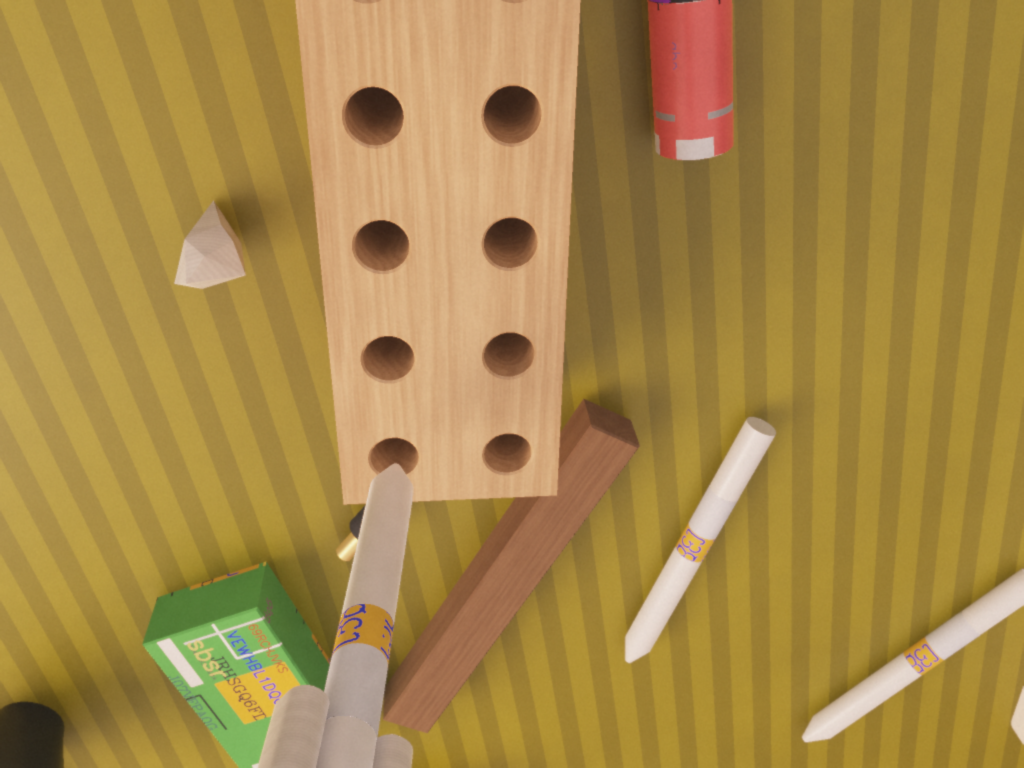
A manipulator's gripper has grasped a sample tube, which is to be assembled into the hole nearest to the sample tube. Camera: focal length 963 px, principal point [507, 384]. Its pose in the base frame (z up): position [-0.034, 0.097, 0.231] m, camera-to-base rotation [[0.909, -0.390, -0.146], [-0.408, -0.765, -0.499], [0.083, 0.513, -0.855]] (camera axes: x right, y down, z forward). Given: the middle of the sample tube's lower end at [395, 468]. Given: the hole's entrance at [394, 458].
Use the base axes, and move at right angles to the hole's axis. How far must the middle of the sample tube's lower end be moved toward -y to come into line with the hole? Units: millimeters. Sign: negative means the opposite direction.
4

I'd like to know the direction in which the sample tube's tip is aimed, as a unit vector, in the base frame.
[0.06, -0.08, -1.00]

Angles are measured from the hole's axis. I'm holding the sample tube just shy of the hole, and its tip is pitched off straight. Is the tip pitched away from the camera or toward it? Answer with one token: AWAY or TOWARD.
AWAY

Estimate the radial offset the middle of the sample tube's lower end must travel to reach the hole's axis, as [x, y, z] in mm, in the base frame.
[-2.6, -4.0, 0.0]

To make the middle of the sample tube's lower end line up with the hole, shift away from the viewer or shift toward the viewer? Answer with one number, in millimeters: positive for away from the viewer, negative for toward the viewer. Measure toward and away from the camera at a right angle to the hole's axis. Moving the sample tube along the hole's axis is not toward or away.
5

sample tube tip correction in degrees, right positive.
-5.0

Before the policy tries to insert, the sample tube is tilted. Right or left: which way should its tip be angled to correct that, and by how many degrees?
Left, 5.0 degrees

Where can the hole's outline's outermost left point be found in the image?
[370, 458]

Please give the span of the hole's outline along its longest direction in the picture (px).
48 px

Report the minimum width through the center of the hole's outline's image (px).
39 px

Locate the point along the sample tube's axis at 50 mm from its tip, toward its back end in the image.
[366, 628]

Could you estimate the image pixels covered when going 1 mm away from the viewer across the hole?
3.6

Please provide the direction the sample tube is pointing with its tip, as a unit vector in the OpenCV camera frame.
[0.00, -0.48, 0.88]

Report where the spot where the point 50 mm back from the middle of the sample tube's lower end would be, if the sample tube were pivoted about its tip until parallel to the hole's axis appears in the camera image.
[391, 637]

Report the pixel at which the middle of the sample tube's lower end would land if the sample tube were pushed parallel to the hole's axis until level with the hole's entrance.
[396, 441]

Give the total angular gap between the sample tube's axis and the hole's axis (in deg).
5.4°
